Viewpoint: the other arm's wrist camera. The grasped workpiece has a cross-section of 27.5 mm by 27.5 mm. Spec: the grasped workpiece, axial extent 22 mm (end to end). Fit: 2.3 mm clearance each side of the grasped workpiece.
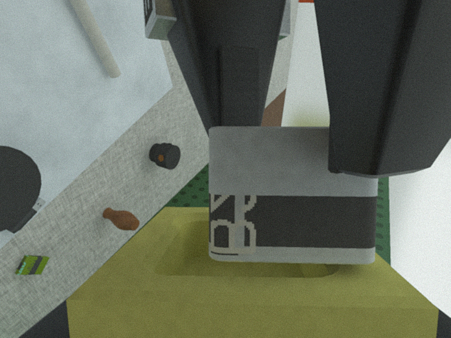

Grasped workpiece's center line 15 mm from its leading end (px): (280, 165)
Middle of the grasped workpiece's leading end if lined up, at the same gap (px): (239, 229)
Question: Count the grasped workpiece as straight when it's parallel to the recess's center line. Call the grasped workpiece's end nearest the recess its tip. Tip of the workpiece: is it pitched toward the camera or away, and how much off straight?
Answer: Toward, 3.9°
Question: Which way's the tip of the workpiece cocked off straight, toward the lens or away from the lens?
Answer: Toward
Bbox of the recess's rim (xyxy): [146, 214, 336, 272]
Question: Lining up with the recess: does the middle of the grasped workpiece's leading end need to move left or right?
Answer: Left
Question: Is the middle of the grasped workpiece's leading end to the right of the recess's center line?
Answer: Yes
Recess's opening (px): (239, 235)
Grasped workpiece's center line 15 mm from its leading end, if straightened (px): (280, 166)
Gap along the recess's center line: 1.2 mm
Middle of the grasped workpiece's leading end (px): (279, 236)
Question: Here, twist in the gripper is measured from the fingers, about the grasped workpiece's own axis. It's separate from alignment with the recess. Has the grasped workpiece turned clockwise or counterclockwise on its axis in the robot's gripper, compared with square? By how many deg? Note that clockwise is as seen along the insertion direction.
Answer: 27.2° clockwise
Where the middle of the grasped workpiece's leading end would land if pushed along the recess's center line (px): (279, 242)
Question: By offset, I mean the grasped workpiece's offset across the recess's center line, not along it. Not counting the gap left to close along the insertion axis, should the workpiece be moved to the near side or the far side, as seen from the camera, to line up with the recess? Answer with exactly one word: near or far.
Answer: far
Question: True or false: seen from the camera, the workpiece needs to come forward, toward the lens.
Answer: False
